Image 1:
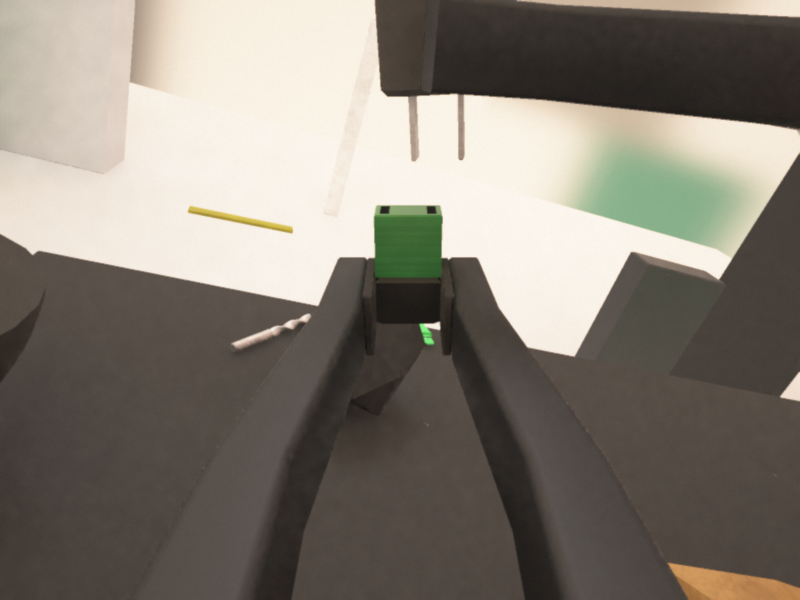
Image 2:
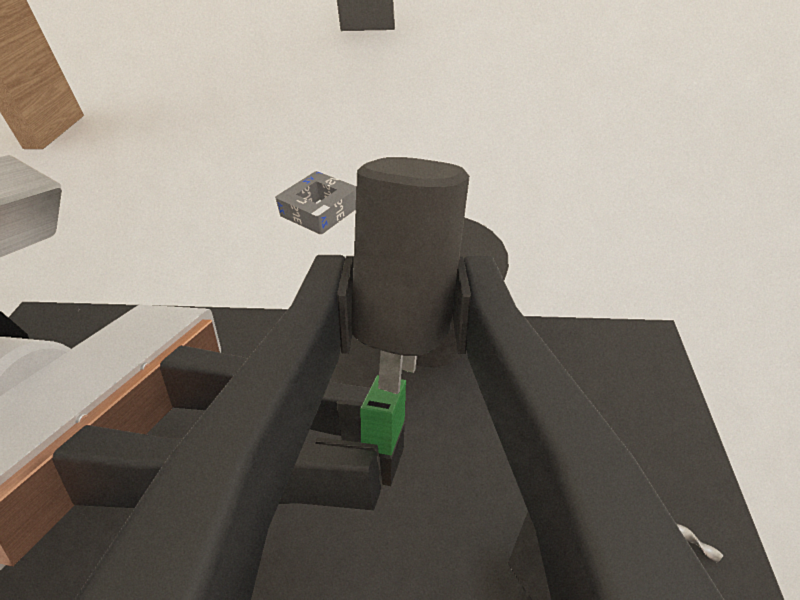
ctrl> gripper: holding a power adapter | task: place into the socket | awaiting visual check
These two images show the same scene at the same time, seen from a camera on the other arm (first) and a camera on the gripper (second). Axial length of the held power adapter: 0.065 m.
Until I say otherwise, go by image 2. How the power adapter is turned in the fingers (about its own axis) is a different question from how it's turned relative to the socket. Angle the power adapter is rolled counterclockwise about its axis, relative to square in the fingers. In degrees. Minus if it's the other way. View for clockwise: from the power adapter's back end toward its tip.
-22
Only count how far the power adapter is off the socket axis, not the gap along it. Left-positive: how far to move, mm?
4.1 mm
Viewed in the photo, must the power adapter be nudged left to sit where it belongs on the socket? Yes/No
Yes
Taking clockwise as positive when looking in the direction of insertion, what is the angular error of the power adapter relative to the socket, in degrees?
8°
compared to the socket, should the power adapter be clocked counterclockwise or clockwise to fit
counterclockwise
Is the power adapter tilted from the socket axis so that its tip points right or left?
left
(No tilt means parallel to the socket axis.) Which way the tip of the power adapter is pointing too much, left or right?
It points too much to the left.
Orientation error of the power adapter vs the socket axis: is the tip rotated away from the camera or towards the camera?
towards
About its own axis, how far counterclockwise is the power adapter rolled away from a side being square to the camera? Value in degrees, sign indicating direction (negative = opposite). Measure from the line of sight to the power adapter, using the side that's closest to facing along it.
-20
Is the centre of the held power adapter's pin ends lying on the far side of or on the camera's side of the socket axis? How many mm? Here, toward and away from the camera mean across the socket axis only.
camera's side, 9.6 mm
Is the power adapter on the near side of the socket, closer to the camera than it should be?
Yes
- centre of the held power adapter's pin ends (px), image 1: (438, 159)
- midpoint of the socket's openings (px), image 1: (408, 209)
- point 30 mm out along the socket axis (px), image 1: (408, 92)
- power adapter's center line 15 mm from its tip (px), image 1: (436, 100)
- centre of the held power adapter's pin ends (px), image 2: (397, 380)
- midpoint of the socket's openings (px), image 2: (384, 392)
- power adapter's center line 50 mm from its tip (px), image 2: (410, 222)
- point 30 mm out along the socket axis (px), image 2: (384, 314)
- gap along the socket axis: 12.4 mm
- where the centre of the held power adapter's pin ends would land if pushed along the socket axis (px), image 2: (396, 411)
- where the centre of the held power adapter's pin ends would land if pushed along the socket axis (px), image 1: (437, 203)
